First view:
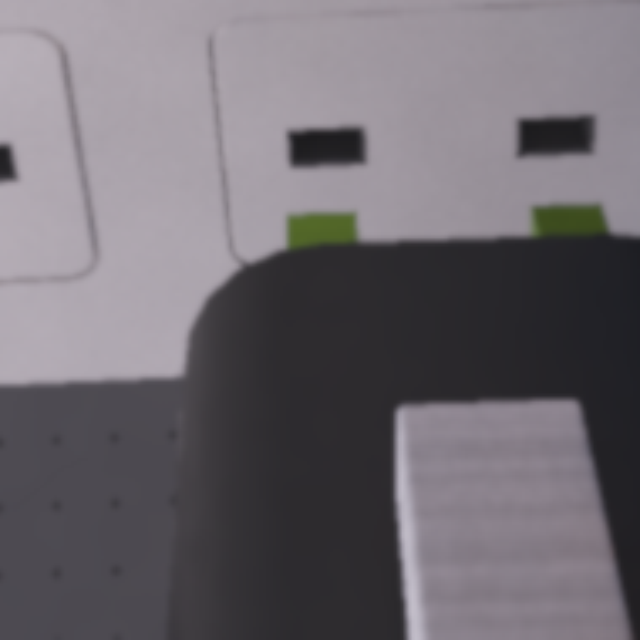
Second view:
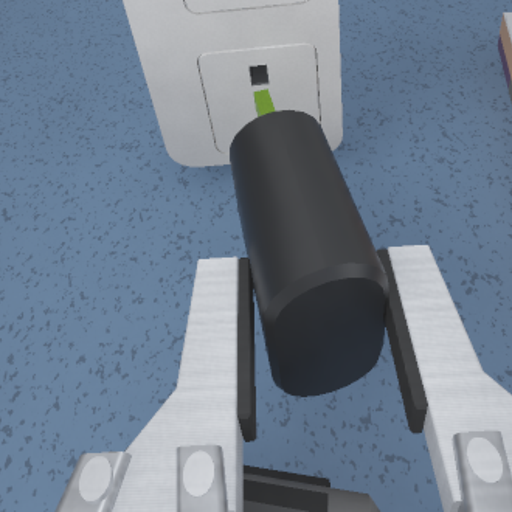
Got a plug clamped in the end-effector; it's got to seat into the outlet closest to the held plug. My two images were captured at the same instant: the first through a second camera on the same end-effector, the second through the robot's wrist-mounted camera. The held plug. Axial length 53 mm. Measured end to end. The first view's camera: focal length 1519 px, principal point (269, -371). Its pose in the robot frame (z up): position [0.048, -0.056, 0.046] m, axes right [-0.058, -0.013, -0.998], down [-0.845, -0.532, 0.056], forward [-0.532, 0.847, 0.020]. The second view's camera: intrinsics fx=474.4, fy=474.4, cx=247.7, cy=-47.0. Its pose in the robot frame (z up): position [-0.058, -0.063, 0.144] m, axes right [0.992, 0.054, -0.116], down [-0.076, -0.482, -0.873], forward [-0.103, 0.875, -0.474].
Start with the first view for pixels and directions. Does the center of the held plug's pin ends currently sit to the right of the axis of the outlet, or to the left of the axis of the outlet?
Left
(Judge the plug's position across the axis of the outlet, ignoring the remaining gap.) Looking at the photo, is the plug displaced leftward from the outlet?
Yes
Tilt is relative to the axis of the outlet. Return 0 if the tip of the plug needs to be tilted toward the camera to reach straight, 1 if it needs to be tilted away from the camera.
0
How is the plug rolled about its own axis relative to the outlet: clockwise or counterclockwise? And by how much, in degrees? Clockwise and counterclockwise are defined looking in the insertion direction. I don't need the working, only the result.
1° clockwise
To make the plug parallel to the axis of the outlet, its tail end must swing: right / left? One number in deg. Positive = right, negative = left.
-1
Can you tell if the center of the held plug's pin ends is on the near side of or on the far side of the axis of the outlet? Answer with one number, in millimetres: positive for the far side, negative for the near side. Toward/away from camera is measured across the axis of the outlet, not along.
-0.2
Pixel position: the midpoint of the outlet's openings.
(441, 141)
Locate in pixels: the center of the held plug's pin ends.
(443, 223)
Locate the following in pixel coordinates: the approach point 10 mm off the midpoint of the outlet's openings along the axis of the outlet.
(453, 227)
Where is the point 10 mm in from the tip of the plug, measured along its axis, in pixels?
(456, 302)
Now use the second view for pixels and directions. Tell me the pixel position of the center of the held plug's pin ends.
(264, 125)
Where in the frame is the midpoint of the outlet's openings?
(262, 102)
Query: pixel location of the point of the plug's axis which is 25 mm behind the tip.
(288, 206)
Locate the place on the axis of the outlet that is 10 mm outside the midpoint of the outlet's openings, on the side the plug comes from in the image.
(264, 129)
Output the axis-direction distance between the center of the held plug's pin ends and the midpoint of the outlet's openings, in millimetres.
9.6
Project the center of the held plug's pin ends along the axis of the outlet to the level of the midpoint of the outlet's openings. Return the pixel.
(263, 100)
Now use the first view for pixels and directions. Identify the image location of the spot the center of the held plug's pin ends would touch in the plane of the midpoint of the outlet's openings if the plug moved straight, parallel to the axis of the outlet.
(432, 141)
